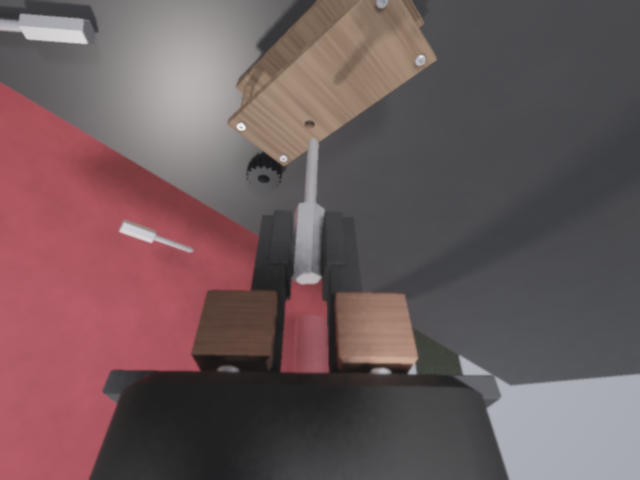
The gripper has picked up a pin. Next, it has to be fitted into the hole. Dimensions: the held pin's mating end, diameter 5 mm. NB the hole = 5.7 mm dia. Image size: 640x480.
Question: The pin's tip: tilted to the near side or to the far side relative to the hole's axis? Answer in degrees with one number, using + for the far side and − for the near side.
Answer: -1.6
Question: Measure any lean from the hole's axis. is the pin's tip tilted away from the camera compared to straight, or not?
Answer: no
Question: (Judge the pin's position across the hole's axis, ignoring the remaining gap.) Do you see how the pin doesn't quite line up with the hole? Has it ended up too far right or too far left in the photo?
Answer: It's ended up too far right.
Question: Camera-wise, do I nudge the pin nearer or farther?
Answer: farther
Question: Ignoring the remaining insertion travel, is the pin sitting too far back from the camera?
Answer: No.
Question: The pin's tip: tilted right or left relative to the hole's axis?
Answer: right
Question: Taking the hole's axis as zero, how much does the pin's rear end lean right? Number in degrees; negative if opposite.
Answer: -1.6
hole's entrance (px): (309, 124)
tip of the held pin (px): (313, 140)
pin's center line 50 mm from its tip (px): (308, 228)
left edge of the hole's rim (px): (304, 124)
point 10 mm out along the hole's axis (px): (309, 137)
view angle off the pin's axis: 42.6°
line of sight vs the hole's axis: 38.6°
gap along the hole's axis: 23.1 mm
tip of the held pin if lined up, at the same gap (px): (308, 154)
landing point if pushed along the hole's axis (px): (313, 109)
